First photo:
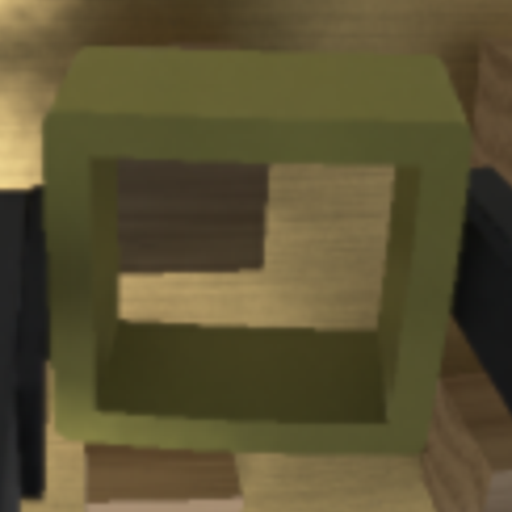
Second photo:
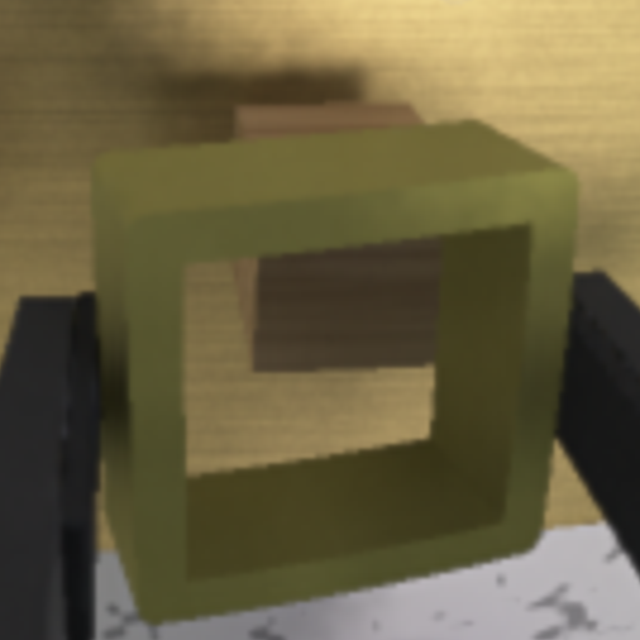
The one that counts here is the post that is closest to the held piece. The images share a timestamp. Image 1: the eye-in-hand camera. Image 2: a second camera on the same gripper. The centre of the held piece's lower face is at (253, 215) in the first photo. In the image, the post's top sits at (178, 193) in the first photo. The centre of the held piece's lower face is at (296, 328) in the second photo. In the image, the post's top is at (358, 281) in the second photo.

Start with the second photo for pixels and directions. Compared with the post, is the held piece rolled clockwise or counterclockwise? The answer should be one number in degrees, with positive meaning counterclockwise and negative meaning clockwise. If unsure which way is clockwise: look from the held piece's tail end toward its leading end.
1.1

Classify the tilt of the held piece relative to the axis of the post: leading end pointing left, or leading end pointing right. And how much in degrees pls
11.2° left

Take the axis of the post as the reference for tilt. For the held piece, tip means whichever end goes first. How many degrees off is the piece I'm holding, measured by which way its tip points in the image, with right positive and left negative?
-11.2°

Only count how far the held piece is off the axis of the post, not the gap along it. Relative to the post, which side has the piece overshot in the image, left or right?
Left

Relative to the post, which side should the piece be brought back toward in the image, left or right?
Right

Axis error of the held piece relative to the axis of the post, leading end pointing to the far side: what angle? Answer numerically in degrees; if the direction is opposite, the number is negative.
0.5

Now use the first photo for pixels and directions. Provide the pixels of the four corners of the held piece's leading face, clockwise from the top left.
(74, 44), (445, 52), (409, 359), (83, 346)

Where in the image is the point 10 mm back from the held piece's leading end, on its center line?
(250, 279)

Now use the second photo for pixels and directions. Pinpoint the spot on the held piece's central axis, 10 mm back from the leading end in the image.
(343, 388)

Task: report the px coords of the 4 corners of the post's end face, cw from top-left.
(260, 188), (467, 183), (447, 365), (252, 373)

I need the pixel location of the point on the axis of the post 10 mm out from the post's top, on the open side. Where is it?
(383, 344)

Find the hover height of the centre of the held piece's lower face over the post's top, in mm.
6.1

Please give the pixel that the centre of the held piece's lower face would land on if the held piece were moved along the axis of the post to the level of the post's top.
(286, 290)

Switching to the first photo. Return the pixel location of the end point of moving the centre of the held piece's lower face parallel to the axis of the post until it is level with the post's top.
(242, 186)

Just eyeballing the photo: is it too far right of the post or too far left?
It's too far right.

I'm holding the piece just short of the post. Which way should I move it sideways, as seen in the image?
Left.
